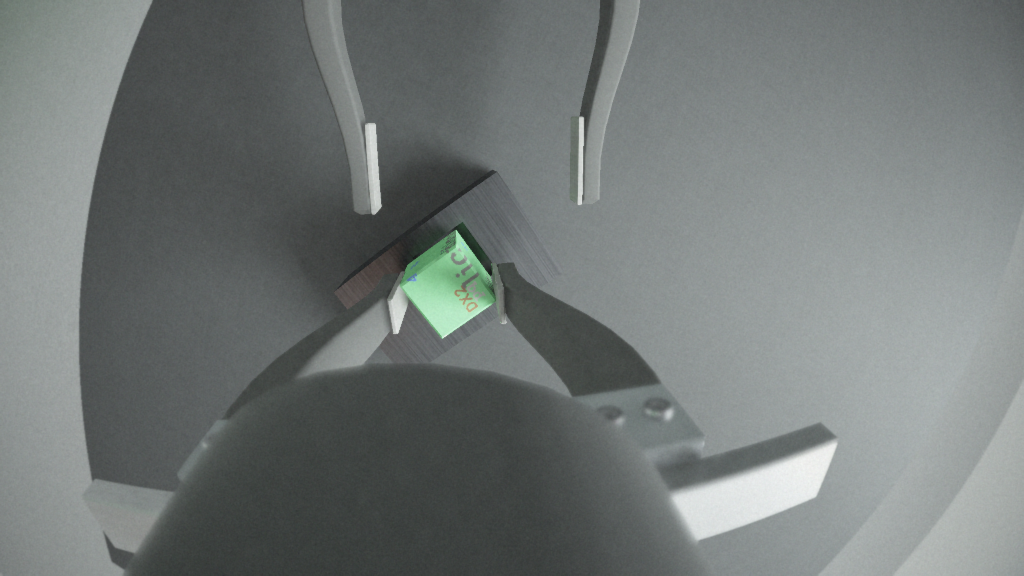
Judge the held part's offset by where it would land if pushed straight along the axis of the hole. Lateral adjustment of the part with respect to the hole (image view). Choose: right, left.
Right

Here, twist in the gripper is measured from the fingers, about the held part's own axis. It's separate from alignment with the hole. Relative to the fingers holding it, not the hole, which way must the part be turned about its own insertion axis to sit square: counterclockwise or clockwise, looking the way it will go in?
Clockwise

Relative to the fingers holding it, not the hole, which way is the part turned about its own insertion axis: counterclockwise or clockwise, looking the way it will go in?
Counterclockwise

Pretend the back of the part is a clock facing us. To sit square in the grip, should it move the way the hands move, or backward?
It should move the way the hands move, 30.4°.

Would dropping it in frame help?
No

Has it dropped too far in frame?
Yes
